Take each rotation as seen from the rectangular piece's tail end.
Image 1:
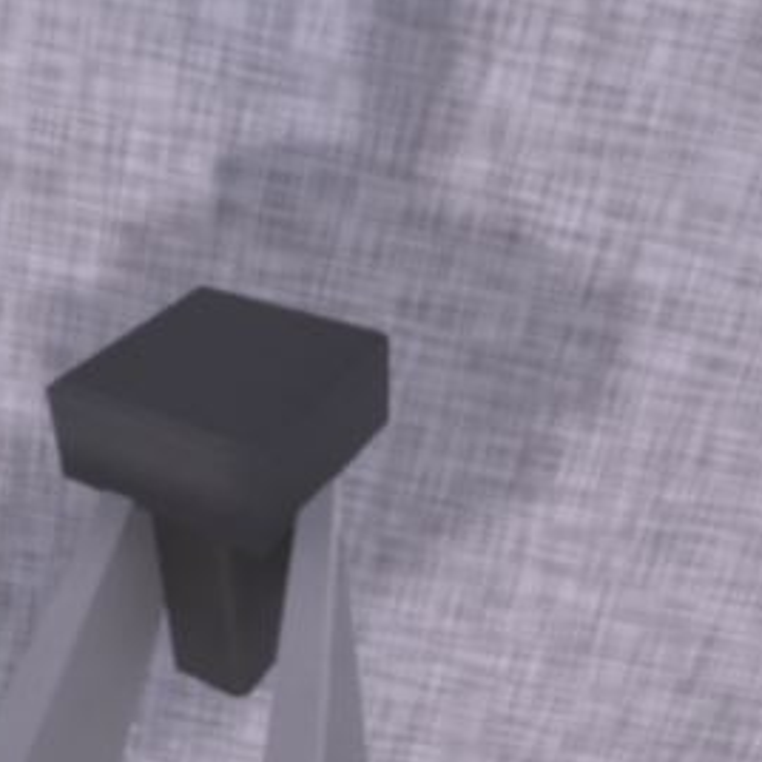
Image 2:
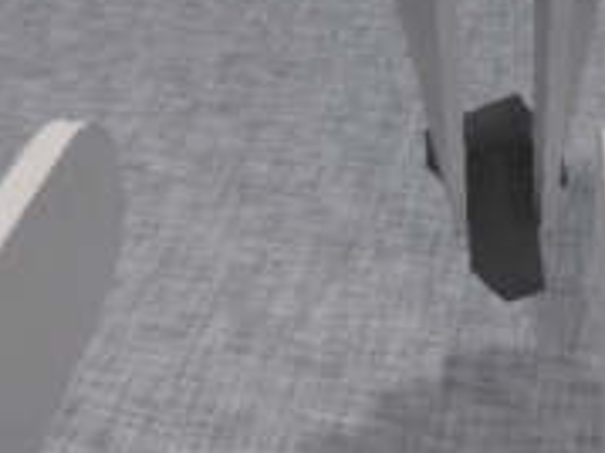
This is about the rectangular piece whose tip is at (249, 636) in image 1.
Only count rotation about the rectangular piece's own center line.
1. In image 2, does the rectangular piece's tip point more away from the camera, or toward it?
Toward

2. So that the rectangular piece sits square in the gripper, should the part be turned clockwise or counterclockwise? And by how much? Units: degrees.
Counterclockwise, 27°

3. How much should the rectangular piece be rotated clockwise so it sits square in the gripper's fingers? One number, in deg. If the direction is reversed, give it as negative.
-27
